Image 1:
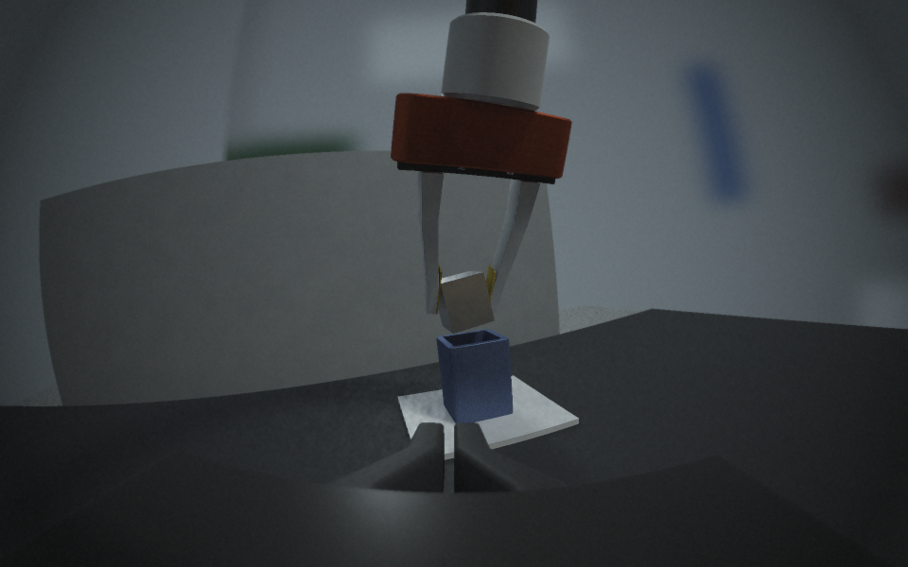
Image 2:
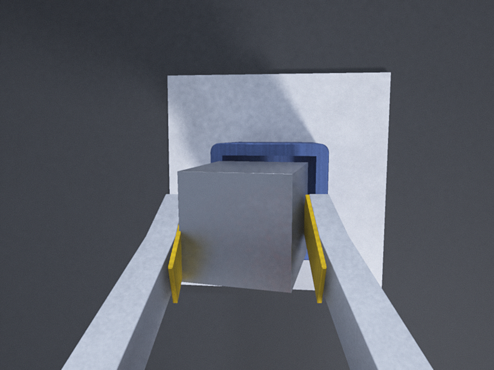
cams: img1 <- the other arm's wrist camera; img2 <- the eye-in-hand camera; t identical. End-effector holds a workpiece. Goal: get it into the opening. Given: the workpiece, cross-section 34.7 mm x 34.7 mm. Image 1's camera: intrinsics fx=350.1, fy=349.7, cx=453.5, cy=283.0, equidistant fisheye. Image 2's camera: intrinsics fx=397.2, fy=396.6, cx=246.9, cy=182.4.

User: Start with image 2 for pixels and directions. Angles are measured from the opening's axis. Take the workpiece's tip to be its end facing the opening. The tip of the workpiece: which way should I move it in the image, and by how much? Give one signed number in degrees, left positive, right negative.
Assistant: 9°
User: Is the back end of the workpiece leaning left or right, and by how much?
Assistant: Left, 9°
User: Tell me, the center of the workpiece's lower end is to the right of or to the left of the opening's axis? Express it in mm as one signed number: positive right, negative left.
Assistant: -1.6
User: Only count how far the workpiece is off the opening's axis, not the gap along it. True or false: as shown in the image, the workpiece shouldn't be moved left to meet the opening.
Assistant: True
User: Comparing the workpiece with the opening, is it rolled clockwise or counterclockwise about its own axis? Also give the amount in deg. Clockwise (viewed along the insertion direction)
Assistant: 0°
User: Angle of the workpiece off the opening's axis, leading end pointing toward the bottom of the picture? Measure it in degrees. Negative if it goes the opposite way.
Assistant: -1
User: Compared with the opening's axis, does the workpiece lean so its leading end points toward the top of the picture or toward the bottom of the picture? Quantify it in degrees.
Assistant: 1° up
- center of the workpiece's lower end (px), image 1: (467, 323)
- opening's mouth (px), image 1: (470, 337)
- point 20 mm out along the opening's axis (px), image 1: (468, 313)
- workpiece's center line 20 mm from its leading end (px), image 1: (461, 300)
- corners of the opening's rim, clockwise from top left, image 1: (442, 336), (485, 330), (501, 338), (453, 346)
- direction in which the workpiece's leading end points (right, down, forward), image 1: [0.23, 0.97, 0.12]
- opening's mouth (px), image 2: (268, 202)
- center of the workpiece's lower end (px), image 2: (262, 206)
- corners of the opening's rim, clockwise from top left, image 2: (222, 155), (316, 156), (314, 248), (222, 245)
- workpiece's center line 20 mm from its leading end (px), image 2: (249, 217)
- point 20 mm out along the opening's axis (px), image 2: (265, 210)
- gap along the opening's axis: 12.0 mm
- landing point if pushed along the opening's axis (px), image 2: (264, 201)
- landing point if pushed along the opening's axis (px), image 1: (468, 337)
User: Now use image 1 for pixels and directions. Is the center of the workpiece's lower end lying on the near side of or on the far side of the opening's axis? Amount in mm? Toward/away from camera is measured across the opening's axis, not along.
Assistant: 0.1 mm to the near side
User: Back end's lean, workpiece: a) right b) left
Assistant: b
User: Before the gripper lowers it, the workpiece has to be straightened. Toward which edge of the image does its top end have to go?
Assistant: Right
